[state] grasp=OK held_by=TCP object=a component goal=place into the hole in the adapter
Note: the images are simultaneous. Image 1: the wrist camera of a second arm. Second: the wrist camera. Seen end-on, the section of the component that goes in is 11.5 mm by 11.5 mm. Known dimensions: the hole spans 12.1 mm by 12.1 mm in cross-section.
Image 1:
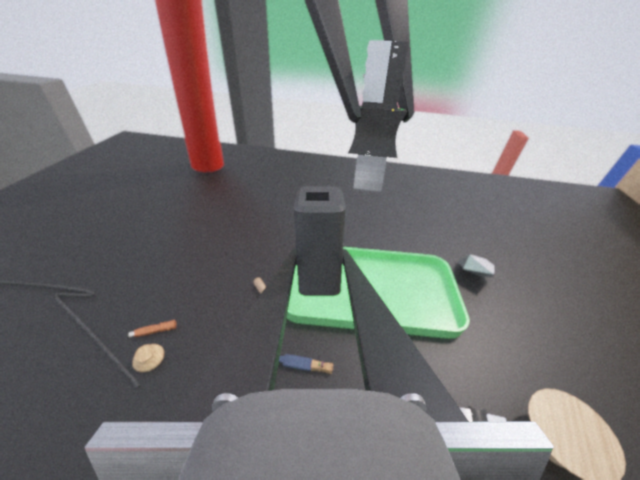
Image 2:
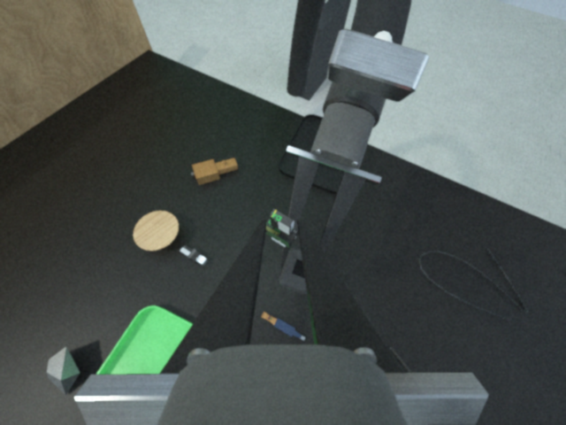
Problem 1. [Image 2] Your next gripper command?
Swing the component's back end 3 degrees right, pivoting on its tip. Roll it 12 degrees counterclockwise, as seen from its back end. Shift the component 15.4 mm right and 23.0 mm down in the image. Then push it straight in.

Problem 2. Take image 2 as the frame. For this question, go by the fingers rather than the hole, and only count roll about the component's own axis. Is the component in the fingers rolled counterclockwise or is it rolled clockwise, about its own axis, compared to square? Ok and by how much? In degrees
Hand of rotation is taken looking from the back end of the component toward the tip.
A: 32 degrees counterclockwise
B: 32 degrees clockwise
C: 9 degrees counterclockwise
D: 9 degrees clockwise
B

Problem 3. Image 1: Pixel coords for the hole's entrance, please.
[317, 196]

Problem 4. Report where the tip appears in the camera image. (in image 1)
[367, 186]

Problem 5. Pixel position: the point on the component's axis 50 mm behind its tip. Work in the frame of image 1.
[388, 46]

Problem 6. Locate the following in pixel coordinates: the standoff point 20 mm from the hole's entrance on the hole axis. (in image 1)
[317, 156]

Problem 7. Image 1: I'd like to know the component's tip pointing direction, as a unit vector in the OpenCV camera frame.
[-0.05, 0.86, 0.50]

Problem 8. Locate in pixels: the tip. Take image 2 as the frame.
[282, 236]

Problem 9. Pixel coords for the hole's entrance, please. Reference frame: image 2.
[301, 268]

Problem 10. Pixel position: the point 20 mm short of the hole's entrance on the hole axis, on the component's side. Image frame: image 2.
[304, 267]

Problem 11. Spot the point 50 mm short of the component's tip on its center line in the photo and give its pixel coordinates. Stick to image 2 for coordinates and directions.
[281, 218]

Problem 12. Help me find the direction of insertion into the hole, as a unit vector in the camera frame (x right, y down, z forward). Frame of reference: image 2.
[-0.04, 0.28, 0.96]

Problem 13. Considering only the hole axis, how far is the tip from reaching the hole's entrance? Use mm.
11.2 mm

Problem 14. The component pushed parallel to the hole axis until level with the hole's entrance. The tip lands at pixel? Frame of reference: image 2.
[281, 239]

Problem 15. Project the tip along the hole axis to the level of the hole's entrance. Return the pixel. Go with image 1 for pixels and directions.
[365, 209]

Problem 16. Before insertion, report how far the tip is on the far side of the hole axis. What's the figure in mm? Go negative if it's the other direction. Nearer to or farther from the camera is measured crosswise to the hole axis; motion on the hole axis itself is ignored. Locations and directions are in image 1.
-14.6

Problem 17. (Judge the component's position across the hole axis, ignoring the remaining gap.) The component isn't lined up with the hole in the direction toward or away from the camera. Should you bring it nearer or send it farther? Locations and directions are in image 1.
Farther
